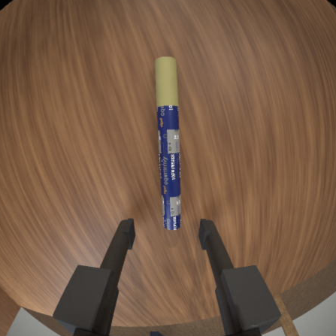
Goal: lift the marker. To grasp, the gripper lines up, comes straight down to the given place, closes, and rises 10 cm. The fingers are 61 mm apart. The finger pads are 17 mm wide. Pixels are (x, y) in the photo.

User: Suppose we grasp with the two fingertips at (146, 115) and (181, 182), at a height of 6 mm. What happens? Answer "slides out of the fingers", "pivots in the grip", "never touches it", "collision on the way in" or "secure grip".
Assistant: collision on the way in
